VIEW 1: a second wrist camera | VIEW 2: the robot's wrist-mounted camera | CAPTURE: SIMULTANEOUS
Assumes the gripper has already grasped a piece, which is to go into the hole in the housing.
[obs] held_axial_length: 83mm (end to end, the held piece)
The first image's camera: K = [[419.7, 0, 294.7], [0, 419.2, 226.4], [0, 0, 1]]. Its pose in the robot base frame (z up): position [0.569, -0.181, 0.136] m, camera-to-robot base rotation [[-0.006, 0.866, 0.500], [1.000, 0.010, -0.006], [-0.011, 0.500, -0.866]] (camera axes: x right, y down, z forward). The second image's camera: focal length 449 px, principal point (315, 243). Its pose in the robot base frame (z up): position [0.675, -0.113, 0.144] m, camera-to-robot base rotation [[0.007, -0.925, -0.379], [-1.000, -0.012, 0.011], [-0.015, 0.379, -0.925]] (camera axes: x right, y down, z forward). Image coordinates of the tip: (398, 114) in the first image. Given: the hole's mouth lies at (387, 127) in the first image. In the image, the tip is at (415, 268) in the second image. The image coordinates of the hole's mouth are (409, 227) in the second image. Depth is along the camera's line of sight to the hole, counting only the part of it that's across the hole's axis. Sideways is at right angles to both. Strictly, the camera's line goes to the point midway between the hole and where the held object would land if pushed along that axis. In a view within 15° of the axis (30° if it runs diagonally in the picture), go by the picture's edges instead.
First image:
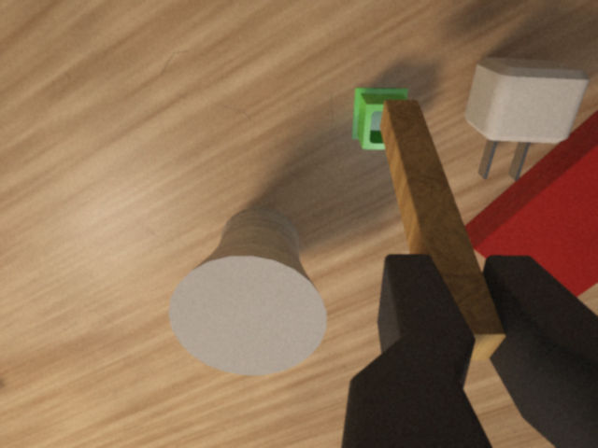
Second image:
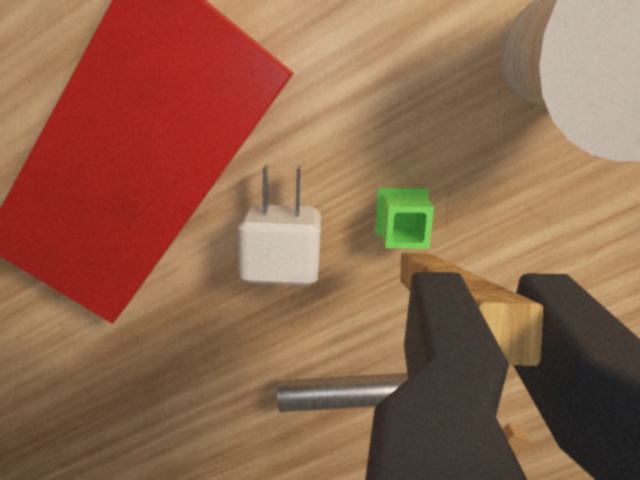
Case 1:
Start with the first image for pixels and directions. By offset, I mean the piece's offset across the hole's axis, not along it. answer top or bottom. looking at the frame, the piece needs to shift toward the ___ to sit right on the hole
bottom
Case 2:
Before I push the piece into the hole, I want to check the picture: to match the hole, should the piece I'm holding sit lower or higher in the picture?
lower
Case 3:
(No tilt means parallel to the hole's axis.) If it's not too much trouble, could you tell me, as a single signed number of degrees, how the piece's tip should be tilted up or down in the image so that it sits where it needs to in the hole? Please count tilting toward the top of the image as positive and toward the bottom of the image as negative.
-17°
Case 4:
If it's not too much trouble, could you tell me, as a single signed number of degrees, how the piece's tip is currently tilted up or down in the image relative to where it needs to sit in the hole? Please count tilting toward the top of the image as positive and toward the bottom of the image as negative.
+17°
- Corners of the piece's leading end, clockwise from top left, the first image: (384, 99), (419, 99), (411, 128), (379, 128)
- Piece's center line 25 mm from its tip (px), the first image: (413, 162)
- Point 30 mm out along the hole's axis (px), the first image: (404, 155)
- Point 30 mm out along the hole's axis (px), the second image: (425, 260)
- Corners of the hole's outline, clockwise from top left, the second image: (394, 212), (427, 212), (424, 243), (391, 242)
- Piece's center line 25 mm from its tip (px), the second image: (432, 279)
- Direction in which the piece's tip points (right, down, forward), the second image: [0.02, -0.08, 1.00]
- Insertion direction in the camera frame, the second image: [0.01, -0.38, 0.93]
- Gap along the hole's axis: 16.5 mm
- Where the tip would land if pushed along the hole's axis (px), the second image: (407, 250)
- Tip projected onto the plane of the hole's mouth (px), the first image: (389, 102)
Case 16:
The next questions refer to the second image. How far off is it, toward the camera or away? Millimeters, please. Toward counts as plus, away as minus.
-8.3 mm
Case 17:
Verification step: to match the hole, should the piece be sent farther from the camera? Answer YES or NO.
NO
